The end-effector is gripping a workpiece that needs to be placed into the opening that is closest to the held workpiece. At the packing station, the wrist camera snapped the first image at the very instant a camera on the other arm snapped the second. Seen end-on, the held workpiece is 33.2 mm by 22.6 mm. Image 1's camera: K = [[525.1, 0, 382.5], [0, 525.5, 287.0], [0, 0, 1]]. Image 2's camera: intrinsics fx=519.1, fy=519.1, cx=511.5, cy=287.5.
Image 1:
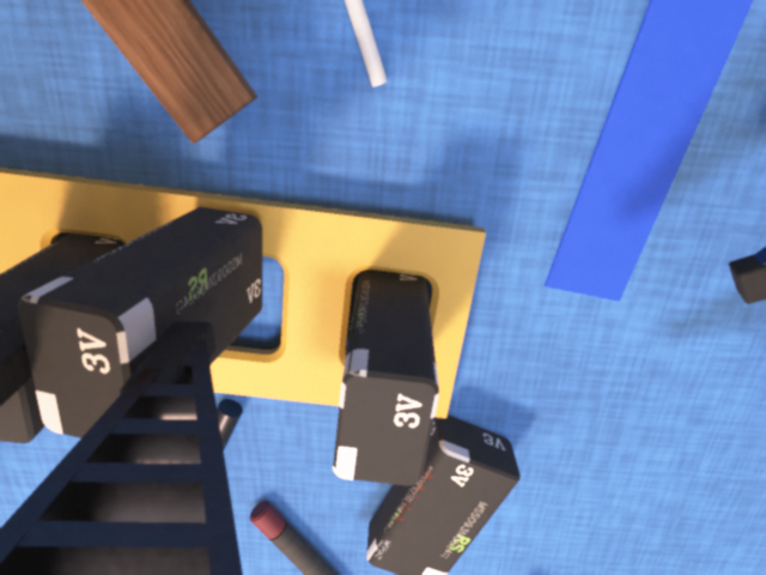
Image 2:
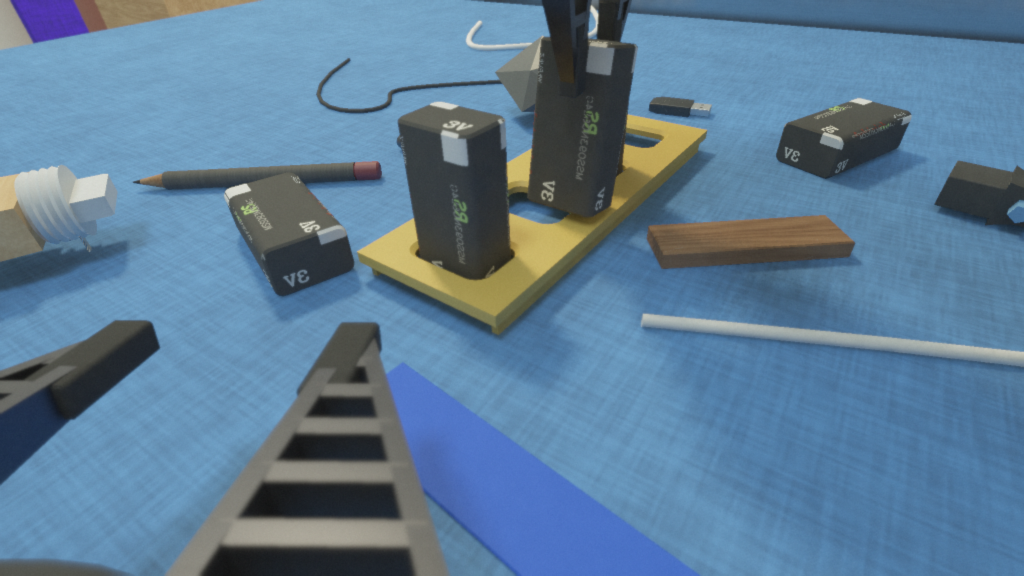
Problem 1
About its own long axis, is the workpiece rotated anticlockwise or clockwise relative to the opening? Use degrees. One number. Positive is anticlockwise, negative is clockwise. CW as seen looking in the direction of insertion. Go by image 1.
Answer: 1

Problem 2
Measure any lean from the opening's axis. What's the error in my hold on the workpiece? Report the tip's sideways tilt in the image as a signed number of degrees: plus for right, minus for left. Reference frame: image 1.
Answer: 10°

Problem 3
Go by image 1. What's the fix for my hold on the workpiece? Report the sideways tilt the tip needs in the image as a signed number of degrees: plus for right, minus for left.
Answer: -10°

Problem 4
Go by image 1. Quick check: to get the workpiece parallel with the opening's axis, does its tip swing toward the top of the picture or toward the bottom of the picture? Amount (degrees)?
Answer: Up, 1 deg

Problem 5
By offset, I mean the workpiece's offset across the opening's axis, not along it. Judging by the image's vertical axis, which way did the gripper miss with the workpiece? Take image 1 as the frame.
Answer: Up

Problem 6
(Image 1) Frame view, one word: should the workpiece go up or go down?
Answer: down

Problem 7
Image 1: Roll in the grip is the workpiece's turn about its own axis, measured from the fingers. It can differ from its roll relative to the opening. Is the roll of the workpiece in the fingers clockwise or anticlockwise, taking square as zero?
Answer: Clockwise
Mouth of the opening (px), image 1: (241, 307)
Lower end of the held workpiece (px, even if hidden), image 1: (229, 261)
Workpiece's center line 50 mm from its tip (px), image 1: (126, 340)
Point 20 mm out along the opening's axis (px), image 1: (223, 339)
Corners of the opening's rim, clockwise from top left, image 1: (199, 250), (283, 261), (279, 359), (202, 351)
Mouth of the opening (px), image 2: (532, 200)
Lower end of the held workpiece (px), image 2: (568, 203)
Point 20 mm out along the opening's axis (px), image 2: (532, 159)
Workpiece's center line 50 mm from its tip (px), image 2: (584, 83)
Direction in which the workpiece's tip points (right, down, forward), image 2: [-0.07, 0.87, 0.49]
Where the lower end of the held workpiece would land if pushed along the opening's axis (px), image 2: (568, 207)
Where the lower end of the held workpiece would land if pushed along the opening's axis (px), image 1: (231, 258)
